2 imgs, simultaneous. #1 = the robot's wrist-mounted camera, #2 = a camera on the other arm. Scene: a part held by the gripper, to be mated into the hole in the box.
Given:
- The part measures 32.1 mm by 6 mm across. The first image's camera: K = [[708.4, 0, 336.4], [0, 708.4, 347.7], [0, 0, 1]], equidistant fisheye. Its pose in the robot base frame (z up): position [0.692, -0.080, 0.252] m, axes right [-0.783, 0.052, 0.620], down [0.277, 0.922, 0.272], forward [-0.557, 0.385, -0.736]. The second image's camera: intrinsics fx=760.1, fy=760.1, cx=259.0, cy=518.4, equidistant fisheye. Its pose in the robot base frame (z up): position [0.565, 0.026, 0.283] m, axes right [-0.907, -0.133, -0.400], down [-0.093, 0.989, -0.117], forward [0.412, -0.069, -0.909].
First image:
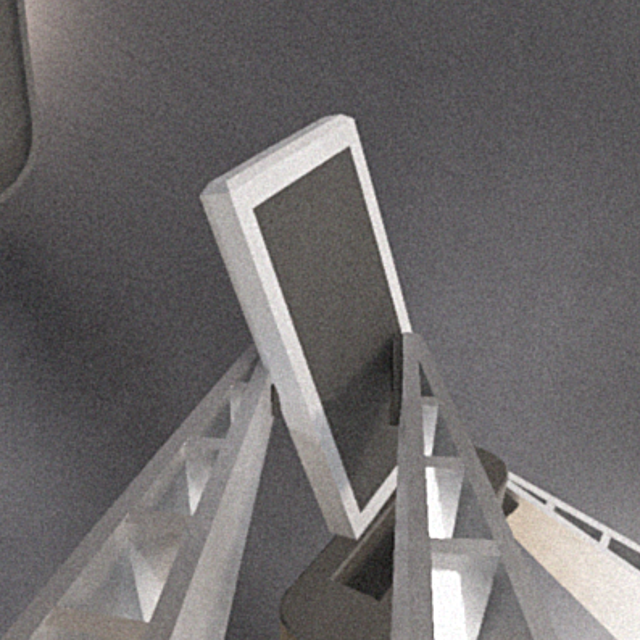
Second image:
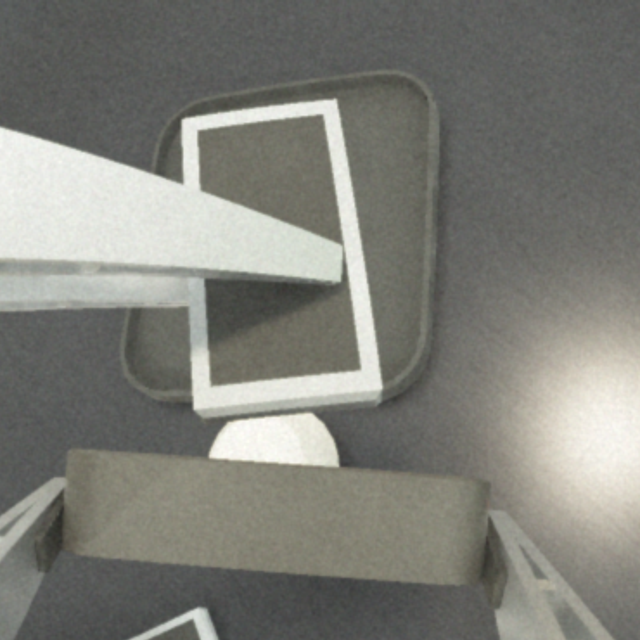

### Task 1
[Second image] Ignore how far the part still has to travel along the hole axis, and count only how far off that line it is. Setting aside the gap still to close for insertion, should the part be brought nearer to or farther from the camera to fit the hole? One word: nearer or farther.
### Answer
nearer
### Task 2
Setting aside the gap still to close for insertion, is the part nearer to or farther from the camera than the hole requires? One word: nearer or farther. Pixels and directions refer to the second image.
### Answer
farther
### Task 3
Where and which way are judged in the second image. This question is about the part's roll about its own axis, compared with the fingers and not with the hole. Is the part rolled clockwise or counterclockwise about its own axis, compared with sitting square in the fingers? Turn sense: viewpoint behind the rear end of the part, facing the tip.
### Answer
Clockwise
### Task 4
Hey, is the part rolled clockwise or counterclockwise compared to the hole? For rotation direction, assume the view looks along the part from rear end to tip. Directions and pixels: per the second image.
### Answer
Clockwise
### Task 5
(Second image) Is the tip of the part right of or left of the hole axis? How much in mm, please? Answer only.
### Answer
Right, 3 mm
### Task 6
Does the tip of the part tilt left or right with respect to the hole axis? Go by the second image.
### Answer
Right
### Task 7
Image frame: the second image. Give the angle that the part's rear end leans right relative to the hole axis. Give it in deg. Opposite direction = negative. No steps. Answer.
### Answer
-9
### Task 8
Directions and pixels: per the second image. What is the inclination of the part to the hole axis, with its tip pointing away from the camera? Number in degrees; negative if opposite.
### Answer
-16
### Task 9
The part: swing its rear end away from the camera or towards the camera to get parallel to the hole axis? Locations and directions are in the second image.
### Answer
Towards
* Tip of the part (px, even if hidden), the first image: (388, 483)
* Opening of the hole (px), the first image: (399, 531)
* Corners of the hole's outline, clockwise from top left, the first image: (416, 476), (456, 490), (378, 598), (333, 578)
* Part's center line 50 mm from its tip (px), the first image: (314, 252)
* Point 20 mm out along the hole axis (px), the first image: (410, 453)
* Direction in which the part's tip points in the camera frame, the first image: [0.27, 0.84, 0.47]
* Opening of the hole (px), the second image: (270, 462)
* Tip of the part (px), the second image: (289, 412)
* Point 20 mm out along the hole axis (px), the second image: (279, 343)
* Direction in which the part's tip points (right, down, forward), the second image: [0.07, 0.97, -0.21]
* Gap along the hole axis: 9 mm
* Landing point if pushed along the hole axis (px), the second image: (285, 463)
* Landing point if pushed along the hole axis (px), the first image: (384, 516)
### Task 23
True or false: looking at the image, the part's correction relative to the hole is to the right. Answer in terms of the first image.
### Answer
True
